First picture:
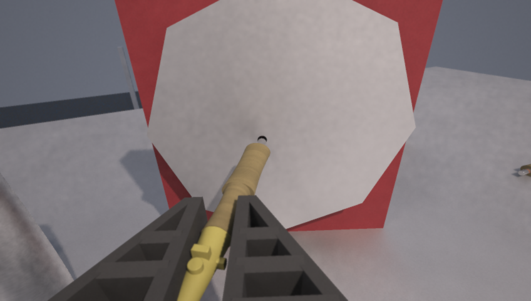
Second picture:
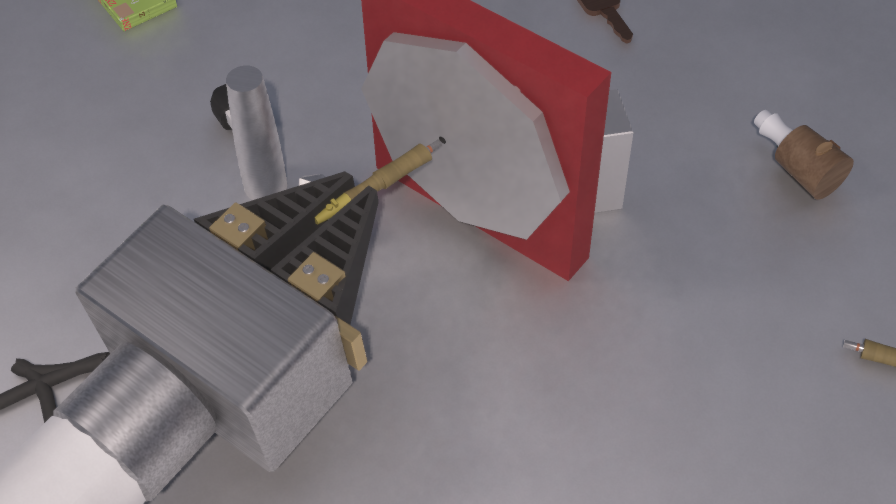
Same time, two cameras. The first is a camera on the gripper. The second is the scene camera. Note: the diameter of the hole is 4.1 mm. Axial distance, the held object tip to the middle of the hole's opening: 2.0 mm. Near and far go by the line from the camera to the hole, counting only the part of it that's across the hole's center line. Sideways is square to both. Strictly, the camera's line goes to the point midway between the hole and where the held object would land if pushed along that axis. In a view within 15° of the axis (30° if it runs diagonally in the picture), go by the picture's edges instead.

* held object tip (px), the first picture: (262, 142)
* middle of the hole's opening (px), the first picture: (262, 140)
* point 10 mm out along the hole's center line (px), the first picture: (262, 151)
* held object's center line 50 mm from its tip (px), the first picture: (219, 231)
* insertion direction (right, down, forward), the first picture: [-0.03, -0.46, 0.89]
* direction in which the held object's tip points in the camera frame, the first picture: [0.19, -0.45, 0.87]
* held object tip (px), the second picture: (439, 142)
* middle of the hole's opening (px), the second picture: (442, 140)
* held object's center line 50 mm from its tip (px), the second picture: (352, 197)
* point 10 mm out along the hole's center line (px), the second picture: (428, 153)
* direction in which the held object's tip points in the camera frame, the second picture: [0.77, -0.52, 0.38]
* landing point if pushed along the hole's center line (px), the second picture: (442, 140)
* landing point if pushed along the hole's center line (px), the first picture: (262, 140)

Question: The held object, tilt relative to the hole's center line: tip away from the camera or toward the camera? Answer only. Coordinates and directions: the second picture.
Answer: toward

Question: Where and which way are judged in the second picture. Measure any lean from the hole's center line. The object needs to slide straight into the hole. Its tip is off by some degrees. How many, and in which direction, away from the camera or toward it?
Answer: 6 degrees, toward the camera.

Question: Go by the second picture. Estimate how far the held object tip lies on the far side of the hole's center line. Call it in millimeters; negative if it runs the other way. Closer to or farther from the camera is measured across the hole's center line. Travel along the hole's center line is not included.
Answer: 0.0

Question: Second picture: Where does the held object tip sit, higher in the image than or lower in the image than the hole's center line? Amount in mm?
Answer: 0.0 mm

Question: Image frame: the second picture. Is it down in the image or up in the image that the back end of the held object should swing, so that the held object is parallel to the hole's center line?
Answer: down

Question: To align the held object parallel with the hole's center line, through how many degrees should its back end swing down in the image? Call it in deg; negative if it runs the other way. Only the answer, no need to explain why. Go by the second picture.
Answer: +11
